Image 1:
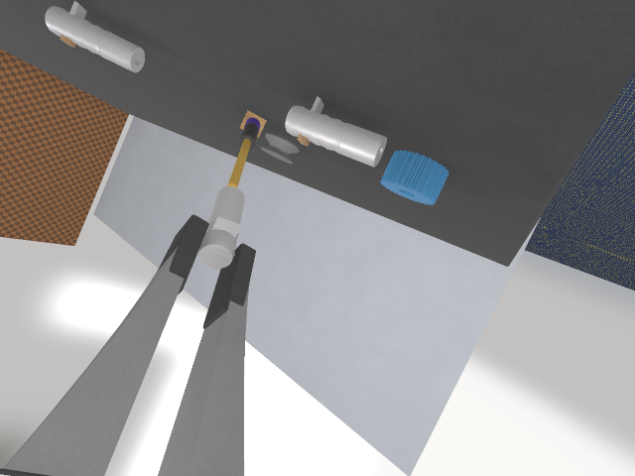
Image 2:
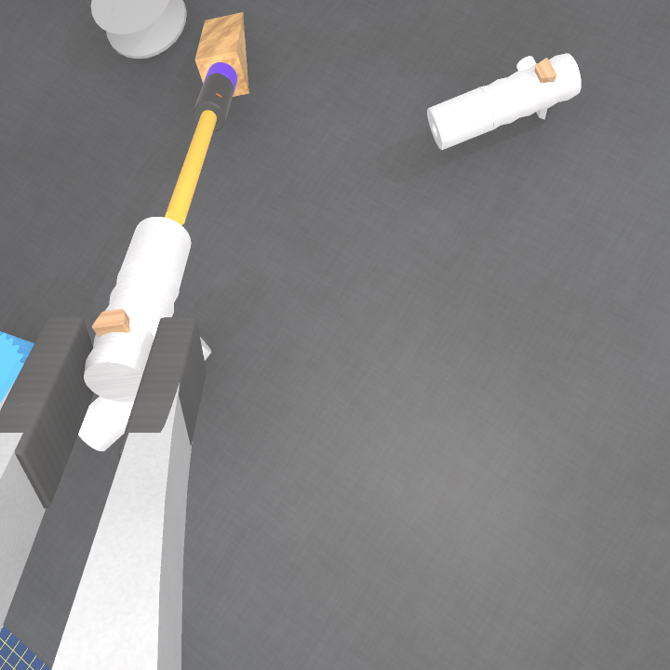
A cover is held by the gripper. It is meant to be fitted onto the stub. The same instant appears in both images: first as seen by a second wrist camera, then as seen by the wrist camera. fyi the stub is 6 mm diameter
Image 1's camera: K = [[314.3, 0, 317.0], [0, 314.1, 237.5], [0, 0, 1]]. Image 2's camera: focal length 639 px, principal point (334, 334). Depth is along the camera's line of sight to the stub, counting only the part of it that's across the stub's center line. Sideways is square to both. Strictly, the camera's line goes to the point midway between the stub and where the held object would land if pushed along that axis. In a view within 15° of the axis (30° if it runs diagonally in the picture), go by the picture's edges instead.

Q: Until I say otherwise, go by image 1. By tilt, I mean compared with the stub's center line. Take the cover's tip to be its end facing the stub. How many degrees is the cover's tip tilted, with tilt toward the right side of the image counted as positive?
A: -2°

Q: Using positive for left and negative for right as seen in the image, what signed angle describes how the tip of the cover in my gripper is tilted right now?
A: 2°

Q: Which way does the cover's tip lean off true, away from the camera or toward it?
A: Away

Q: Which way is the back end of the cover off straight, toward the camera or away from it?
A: Toward the camera, by 3°.

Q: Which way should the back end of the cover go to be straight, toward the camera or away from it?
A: Away from the camera, by 3°.

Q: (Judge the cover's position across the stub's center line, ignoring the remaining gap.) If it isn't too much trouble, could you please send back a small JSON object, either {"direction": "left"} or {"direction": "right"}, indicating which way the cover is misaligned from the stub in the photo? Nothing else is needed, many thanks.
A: {"direction": "right"}

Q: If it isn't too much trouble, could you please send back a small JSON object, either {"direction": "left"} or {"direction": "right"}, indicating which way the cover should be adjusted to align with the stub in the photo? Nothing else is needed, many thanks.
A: {"direction": "left"}
